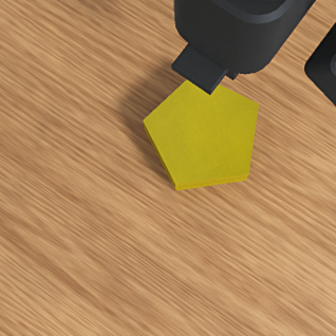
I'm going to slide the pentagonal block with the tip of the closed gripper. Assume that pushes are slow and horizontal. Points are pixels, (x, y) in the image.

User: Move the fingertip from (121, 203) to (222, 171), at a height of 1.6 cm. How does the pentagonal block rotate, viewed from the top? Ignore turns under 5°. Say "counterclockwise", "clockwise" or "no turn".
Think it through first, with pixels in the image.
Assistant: In the image, it goes mostly right.
The center of mass is at (203, 134).
The push's line passes below the center of mass.
Pushing right, below the center of mass, turns it counterclockwise.
Answer: counterclockwise
